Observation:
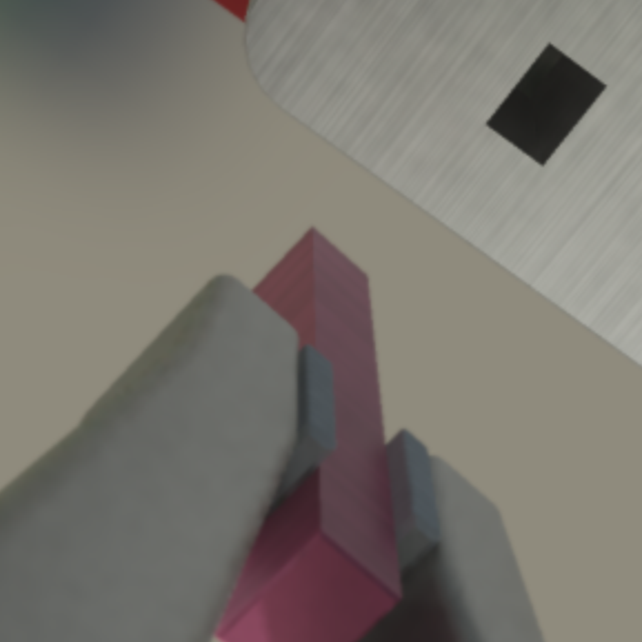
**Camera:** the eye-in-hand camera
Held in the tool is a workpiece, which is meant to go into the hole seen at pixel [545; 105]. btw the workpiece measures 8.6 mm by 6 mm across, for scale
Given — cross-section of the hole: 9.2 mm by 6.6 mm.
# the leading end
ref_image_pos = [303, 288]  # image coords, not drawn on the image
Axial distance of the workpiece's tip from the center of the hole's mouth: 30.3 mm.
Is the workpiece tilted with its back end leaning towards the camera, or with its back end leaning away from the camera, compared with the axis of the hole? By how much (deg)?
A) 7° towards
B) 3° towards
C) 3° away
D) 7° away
B

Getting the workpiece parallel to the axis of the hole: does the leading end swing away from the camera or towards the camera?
towards

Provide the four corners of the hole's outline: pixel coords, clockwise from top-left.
[549, 42], [607, 86], [542, 166], [484, 124]

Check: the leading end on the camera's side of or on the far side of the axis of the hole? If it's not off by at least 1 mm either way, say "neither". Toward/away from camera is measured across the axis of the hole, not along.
far side

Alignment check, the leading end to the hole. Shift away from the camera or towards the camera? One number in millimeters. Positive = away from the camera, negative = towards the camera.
-5.2

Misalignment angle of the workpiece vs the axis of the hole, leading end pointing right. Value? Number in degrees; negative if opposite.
-2

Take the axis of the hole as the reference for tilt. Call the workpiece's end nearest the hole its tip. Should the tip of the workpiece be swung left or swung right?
It should be swung right.

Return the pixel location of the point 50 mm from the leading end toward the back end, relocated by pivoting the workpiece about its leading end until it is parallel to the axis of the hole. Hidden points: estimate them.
[274, 572]

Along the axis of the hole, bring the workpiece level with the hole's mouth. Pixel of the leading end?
[315, 175]

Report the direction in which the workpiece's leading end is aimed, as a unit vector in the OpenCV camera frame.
[0.00, -0.38, 0.92]

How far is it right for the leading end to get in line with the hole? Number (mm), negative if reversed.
21.0

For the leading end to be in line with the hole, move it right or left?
right

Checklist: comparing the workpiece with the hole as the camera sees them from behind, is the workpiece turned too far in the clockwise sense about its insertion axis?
Yes

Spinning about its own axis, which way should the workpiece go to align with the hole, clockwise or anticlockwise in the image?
It should go anticlockwise.

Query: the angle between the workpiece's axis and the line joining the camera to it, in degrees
17°

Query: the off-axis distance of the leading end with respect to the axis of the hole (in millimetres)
21.7 mm
